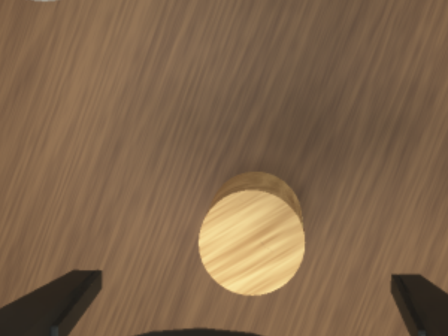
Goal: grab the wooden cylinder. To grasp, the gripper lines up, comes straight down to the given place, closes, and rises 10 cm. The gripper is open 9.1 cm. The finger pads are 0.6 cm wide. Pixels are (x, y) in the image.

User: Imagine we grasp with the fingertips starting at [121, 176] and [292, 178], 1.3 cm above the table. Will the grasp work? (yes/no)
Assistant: no
